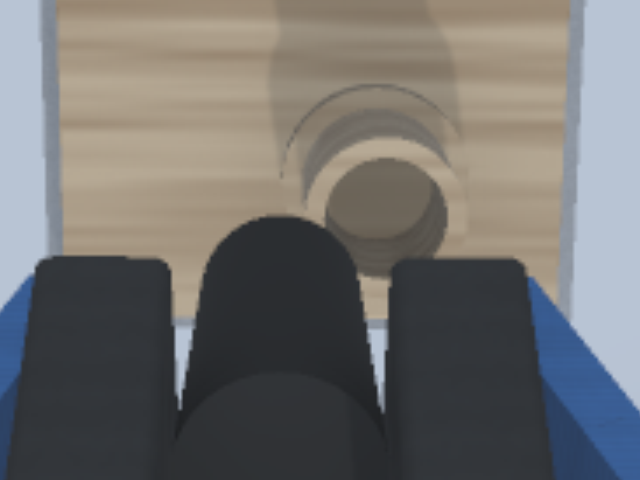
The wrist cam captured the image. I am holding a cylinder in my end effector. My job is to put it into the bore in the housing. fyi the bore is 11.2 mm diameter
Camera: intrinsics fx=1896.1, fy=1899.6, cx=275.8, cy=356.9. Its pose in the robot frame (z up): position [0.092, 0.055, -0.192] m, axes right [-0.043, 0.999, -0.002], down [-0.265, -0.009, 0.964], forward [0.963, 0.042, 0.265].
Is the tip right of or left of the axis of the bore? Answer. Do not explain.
Left
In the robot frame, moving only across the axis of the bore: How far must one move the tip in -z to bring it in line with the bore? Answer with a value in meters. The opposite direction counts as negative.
-0.0045
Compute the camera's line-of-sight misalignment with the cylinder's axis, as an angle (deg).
14°
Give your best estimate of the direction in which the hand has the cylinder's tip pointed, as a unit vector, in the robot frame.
[1.00, 0.05, -0.01]
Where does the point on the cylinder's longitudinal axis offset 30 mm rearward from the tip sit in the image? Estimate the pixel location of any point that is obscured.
(280, 435)
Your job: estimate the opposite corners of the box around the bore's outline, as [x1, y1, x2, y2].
[324, 158, 447, 278]
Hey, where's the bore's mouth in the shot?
(385, 219)
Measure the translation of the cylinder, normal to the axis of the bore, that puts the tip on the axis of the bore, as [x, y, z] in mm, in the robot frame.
[-0.4, 9.6, 4.5]
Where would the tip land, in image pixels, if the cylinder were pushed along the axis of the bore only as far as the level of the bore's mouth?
(280, 169)
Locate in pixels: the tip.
(280, 293)
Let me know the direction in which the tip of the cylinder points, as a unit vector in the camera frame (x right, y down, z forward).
[0.00, -0.27, 0.96]
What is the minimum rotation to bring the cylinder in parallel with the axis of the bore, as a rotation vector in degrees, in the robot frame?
[0, 0, 0]
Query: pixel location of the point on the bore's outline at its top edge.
(386, 157)
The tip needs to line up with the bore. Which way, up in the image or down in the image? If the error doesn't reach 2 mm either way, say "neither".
Down
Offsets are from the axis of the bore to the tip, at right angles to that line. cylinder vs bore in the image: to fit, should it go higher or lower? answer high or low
low
